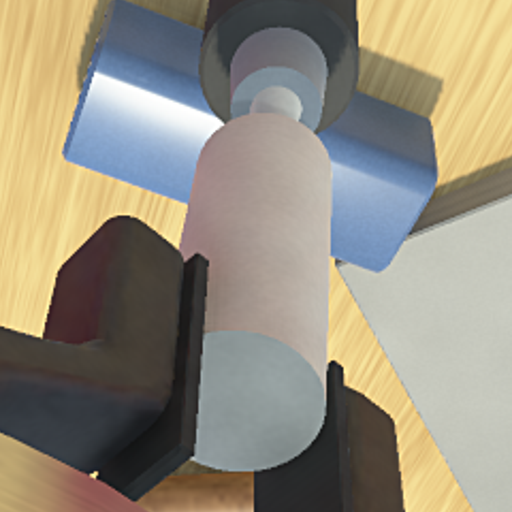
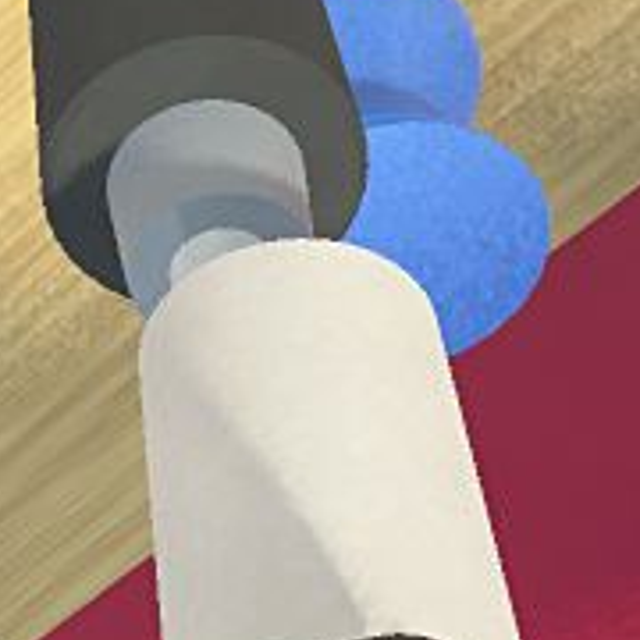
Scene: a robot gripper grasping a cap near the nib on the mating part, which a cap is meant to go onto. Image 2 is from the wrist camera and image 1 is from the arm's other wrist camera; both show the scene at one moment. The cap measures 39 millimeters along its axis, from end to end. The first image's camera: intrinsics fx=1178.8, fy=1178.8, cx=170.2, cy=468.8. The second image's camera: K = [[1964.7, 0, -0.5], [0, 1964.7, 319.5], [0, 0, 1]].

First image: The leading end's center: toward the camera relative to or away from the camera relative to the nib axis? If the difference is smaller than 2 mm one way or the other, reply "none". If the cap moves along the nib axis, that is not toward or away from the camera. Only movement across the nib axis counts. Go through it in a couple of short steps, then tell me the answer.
The first image: leading end at (263, 176), nib at (274, 135)
The second image: leading end at (287, 350), nib at (233, 335)
Let g be the gap along the axis, d the offset away from the first image's camera, and s the offset to the right in the first image
s ≈ -0.8 mm
In the first image it looks 4.2 mm out along the axis: 0.49 g + 0.87 d + 0.01 s = 4.2
In the second image it looks 1.1 mm out along the axis: 0.62 g - 0.6 d - 0.5 s = 1.1
Solving: g = 3.8 mm, d = 2.7 mm
Answer: away
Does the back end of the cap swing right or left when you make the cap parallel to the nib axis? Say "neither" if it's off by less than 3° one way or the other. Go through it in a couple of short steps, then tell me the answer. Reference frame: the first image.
Leading end at (263, 176)
30 mm back along its center line: (244, 339)
If it were straight, that would be at (250, 360)
The difference has a component of 7.8 px left
At about 11.6 px/mm, that's 7.8 / 11.6 = 0.7 mm
Its back end leans asin(0.7 / 30) = 1° that way, so its leading end points right
Answer: neither
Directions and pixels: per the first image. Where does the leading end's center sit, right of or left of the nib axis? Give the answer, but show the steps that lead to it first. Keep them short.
Leading end at (263, 176), nib at (274, 135)
Gap along the axis ≈ 3.7 mm
Pushed straight on, it lands at (265, 157)
Its miss has a component of 7.9 px left
Scale that way ≈ 9.44 px/mm
Offset = 7.9 / 9.44 = 0.8 mm
Answer: left
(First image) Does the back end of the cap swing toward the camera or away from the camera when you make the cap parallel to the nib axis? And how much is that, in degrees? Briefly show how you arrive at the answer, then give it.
Leading end at (263, 176)
30 mm back along its center line: (244, 339)
If it were straight, that would be at (250, 360)
The difference has a component of 19.6 px toward the camera
At about 8.98 px/mm, that's 19.6 / 8.98 = 2.2 mm
Its back end leans asin(2.2 / 30) = 4° that way, so its leading end points away from the camera
Answer: 4° away
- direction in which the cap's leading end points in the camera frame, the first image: [0.12, -0.65, 0.75]
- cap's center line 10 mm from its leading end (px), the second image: (313, 504)
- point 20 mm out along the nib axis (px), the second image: (288, 629)
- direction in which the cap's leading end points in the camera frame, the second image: [-0.01, -0.67, 0.75]
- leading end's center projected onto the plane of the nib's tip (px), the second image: (276, 303)
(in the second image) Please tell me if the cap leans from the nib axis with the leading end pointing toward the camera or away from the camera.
toward
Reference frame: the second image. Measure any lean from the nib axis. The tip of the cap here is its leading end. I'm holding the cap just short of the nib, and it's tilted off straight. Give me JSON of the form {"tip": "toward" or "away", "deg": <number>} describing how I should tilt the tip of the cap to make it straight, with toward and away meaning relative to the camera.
{"tip": "away", "deg": 4}
